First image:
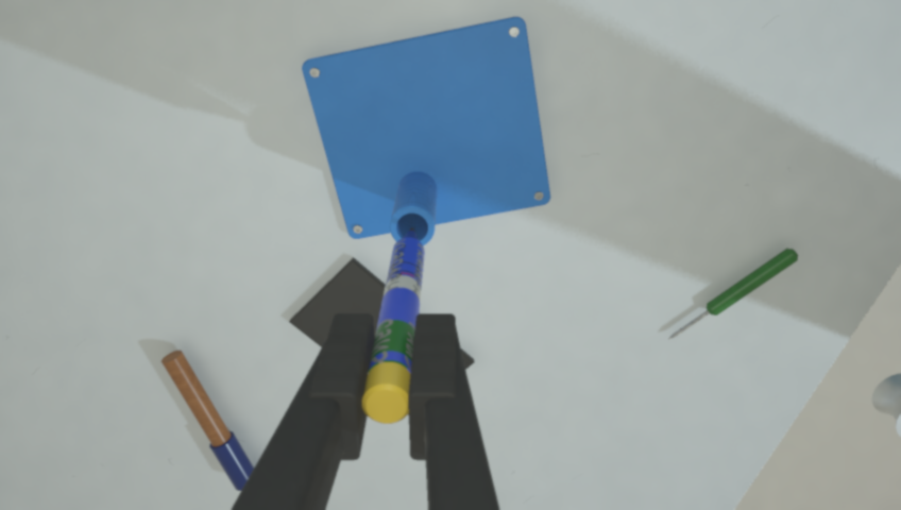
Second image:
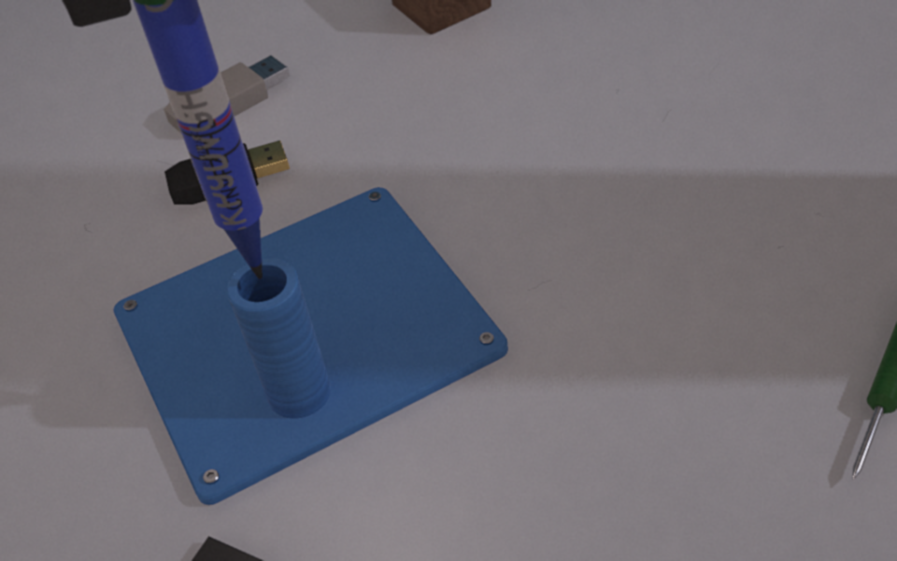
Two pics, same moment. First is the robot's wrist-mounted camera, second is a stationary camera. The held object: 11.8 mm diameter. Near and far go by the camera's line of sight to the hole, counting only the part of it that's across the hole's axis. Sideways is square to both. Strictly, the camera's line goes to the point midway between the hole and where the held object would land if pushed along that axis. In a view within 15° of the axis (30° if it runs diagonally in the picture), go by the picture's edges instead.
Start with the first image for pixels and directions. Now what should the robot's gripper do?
It's lined up and straight, so slide it straight in.
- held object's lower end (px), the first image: [412, 229]
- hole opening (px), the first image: [412, 227]
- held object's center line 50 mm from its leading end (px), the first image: [403, 286]
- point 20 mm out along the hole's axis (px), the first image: [409, 248]
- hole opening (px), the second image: [262, 283]
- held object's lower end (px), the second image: [260, 277]
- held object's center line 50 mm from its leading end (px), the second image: [205, 119]
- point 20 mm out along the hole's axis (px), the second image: [242, 226]
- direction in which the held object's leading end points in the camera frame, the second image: [0.10, 0.67, 0.74]
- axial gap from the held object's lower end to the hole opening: 1.9 mm
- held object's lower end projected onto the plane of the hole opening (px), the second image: [261, 282]
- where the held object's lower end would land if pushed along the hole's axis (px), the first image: [412, 227]
